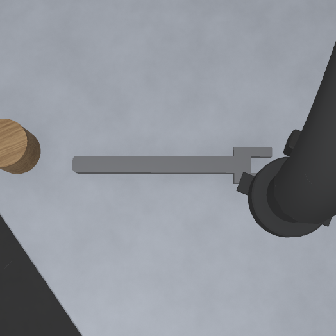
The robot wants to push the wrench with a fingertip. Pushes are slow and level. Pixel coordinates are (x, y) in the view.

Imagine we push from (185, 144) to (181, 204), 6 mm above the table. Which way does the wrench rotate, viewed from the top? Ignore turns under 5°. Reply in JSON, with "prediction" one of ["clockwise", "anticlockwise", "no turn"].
{"prediction": "clockwise"}
